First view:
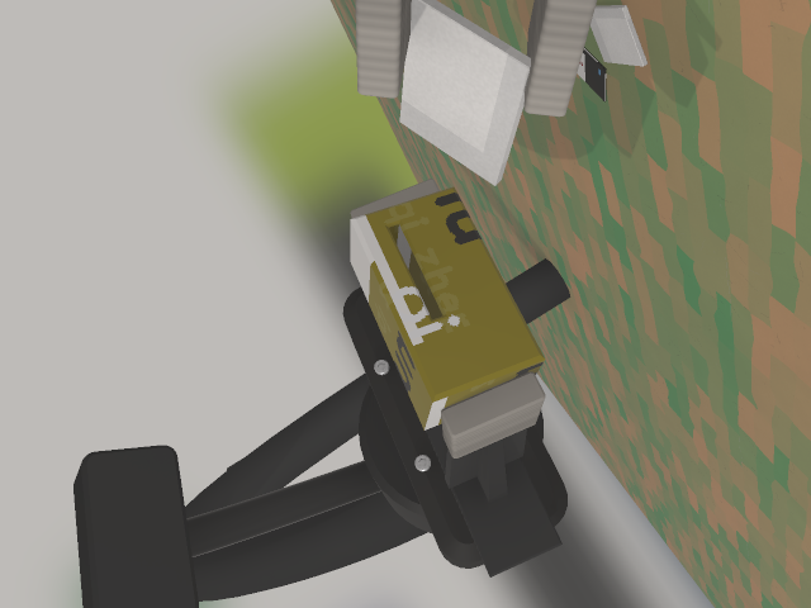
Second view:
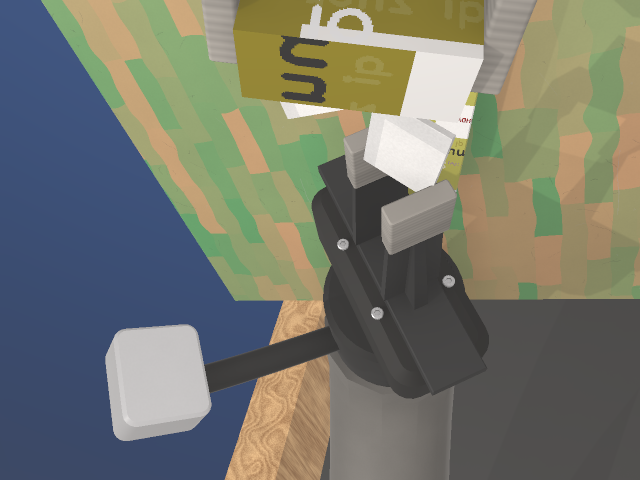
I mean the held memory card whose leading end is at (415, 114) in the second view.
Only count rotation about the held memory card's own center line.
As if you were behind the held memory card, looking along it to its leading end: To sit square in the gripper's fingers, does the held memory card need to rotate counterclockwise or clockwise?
counterclockwise
